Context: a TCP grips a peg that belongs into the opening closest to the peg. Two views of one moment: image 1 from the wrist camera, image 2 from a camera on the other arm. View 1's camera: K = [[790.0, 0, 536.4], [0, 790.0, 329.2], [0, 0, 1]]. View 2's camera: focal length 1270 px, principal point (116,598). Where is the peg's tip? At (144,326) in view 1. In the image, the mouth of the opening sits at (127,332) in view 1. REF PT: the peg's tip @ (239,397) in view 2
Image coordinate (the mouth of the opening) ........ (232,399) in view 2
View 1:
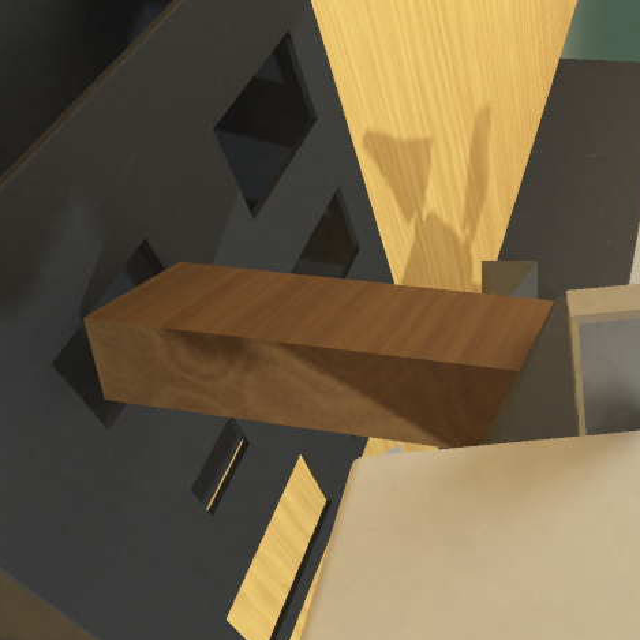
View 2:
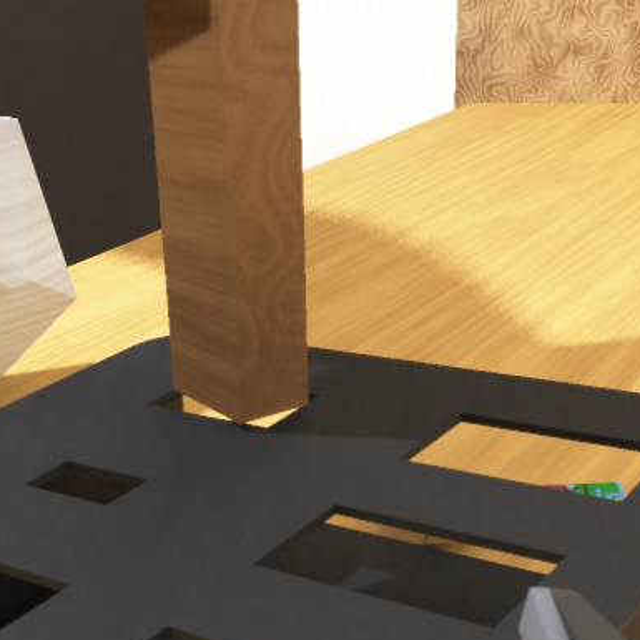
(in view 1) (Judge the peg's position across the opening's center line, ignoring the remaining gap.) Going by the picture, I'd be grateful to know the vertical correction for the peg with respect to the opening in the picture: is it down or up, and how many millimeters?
Down, 1.7 mm
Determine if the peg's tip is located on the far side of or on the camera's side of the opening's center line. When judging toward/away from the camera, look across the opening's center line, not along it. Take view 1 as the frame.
Far side
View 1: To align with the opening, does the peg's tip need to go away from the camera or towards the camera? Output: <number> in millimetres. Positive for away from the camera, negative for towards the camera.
-2.8
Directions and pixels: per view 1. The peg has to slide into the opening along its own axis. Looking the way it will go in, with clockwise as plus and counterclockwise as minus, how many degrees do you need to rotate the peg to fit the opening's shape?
-24°
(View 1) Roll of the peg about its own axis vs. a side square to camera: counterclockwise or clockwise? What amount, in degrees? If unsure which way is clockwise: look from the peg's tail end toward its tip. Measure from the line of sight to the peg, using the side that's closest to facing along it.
Counterclockwise, 30°
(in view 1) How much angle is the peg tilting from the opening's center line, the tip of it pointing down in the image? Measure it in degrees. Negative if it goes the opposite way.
0
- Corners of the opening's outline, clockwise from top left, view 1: (145,244), (184,308), (109,424), (56,363)
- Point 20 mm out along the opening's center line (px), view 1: (213,343)
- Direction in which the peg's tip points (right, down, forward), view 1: [-0.98, -0.11, 0.18]
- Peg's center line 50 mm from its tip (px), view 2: (227,175)
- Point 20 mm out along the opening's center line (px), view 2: (227,316)
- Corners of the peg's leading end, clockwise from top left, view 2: (173,389), (238,372), (308,405), (240,424)
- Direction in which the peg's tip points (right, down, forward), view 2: [0.10, 0.87, 0.48]
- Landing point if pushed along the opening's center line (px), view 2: (239,403)
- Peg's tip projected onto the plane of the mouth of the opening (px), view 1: (137,326)
